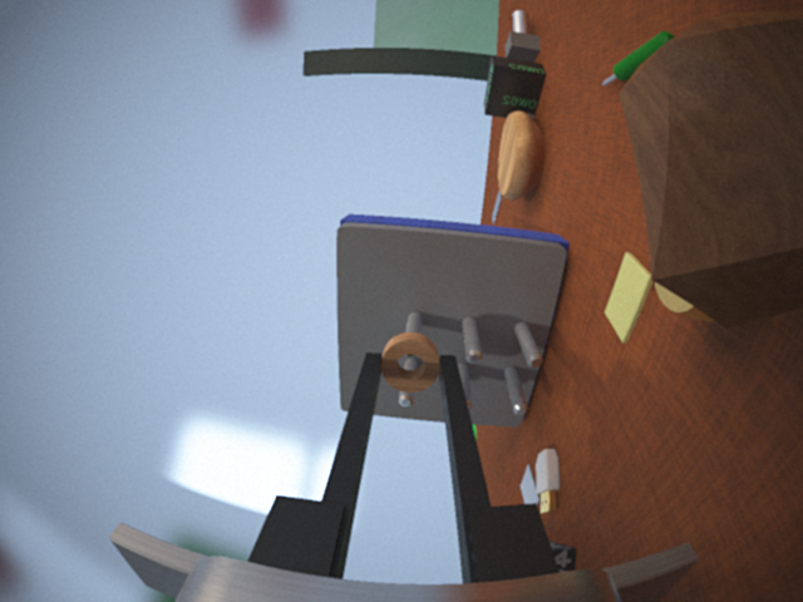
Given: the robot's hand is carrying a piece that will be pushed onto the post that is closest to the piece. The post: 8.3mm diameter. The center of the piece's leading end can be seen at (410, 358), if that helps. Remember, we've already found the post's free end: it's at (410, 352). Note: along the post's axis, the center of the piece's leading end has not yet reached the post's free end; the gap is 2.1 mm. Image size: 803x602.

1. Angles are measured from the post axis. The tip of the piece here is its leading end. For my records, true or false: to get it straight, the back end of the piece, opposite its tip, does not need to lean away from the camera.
False

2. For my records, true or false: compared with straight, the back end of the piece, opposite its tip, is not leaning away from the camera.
True

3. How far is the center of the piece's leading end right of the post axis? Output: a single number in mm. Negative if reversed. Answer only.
0.6

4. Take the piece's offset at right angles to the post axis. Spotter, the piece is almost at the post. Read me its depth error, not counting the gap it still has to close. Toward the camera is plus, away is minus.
-1.7 mm

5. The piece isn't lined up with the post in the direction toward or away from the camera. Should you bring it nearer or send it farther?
Nearer
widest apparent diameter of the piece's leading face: 56 px
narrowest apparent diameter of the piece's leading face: 50 px
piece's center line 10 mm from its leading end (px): (410, 367)
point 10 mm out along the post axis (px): (408, 363)
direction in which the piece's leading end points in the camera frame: [0.04, -0.27, 0.96]
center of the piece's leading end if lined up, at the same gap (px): (409, 354)
